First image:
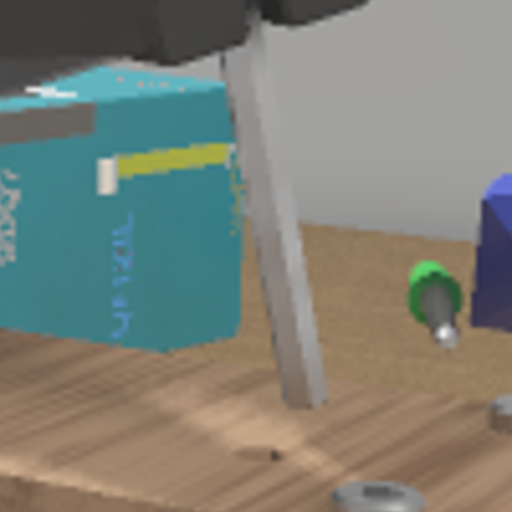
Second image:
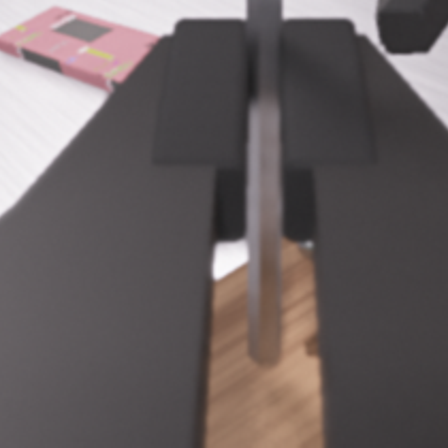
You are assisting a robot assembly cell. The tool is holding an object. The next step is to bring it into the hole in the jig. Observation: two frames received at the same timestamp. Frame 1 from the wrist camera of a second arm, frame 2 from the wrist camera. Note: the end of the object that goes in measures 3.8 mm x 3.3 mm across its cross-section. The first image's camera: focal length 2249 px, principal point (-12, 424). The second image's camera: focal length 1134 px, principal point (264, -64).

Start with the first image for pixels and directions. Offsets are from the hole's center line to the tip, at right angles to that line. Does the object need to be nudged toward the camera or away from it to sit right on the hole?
Toward it
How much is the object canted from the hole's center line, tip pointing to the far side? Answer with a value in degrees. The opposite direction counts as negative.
+7
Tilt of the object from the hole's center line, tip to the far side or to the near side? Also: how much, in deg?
Far side, 7 deg
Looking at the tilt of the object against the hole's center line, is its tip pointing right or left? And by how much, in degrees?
Right, 12 deg
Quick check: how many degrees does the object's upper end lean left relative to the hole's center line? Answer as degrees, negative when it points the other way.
+12
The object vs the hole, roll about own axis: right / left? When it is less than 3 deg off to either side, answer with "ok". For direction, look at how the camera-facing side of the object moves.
Left
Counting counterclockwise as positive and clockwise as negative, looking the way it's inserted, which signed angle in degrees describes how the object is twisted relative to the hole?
-19°
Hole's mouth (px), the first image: (258, 452)
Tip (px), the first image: (306, 403)
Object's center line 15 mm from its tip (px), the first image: (274, 228)
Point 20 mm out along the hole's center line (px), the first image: (269, 202)
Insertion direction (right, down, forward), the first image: [-0.01, 0.96, 0.26]
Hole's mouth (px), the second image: (323, 343)
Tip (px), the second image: (264, 355)
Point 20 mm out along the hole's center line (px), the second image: (281, 196)
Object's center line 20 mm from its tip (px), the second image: (264, 200)
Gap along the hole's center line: 2.7 mm
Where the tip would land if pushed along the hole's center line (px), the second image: (270, 373)
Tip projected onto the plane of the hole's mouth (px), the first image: (304, 435)
